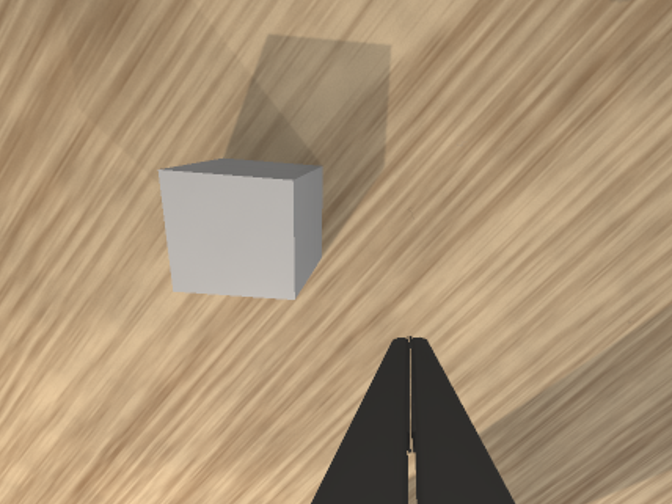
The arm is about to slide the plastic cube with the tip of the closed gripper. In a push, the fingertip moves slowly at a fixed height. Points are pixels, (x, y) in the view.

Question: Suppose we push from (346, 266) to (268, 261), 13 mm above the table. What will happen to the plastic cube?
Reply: It slides, and turns clockwise by about 45° (seen from above).
